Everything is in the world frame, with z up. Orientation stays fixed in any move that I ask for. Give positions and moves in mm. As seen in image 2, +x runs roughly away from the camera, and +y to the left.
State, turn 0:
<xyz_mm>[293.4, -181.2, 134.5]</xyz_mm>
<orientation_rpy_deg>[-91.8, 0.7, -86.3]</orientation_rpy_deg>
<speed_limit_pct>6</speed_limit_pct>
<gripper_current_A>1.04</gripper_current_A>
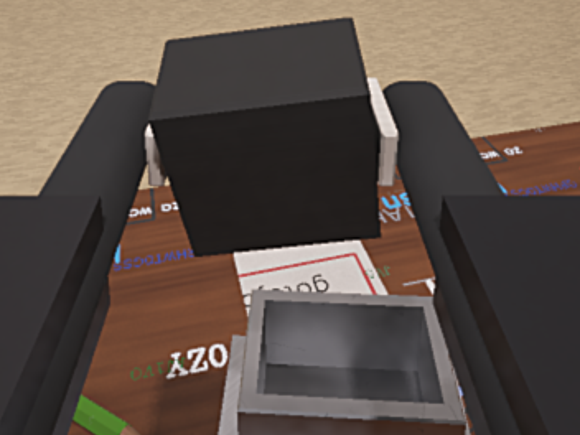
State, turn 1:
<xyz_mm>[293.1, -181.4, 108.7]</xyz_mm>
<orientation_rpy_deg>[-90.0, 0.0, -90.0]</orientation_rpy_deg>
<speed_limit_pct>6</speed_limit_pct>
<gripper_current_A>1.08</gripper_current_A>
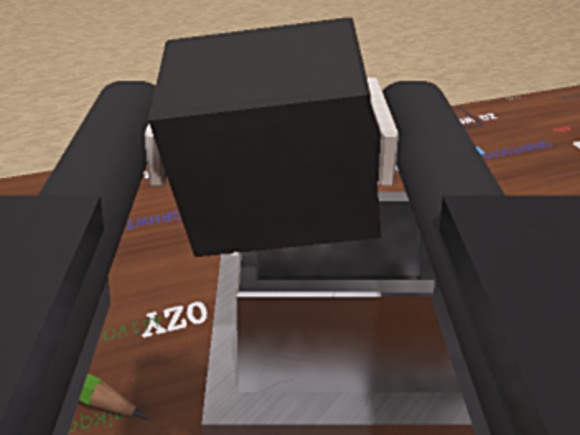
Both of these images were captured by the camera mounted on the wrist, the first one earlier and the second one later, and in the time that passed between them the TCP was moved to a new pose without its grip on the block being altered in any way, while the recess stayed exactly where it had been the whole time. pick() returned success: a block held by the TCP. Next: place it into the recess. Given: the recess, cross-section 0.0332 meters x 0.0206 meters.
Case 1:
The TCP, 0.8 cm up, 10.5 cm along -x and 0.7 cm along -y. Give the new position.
[188.1, -188.4, 116.7]
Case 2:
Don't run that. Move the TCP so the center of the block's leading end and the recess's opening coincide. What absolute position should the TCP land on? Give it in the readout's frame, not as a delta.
[293.4, -193.0, 101.7]
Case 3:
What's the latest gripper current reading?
1.08 A
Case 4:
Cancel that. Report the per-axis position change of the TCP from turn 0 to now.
[-0.3, -0.2, -25.8]
